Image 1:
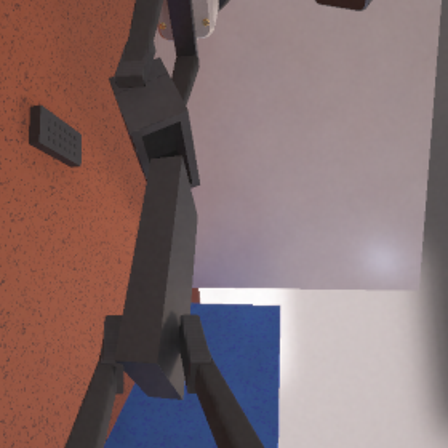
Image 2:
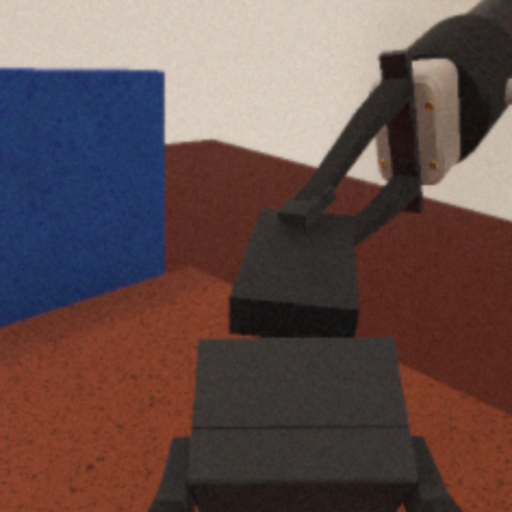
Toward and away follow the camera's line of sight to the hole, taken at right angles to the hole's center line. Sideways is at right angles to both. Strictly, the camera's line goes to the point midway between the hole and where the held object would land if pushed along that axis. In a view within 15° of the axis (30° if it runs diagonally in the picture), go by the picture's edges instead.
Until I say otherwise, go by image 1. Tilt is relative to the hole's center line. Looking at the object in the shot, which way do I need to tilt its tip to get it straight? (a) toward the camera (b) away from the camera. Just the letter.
a
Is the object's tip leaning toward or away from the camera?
It's leaning away from the camera.
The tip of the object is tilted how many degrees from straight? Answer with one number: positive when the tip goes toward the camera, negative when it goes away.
-10°
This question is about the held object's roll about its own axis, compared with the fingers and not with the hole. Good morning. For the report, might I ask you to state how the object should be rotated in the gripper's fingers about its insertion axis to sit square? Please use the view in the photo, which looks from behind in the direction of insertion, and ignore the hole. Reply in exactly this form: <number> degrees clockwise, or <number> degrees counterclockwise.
17 degrees clockwise
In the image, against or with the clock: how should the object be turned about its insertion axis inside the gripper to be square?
with the clock
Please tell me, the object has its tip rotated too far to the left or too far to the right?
Too far to the right.
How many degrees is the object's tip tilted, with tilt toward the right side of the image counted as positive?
22°
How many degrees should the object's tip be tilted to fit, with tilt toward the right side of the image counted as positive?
-22°
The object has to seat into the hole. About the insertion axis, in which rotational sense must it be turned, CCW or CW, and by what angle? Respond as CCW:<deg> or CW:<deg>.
CW:2
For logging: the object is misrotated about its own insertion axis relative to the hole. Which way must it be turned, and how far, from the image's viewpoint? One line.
clockwise 2 degrees
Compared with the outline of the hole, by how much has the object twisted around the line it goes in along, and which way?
Anticlockwise, 2°.
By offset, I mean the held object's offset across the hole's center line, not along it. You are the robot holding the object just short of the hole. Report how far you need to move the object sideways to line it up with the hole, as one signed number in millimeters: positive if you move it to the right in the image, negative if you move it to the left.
+2.4 mm
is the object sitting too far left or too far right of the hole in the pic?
too far left
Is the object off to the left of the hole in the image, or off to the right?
It's off to the left.
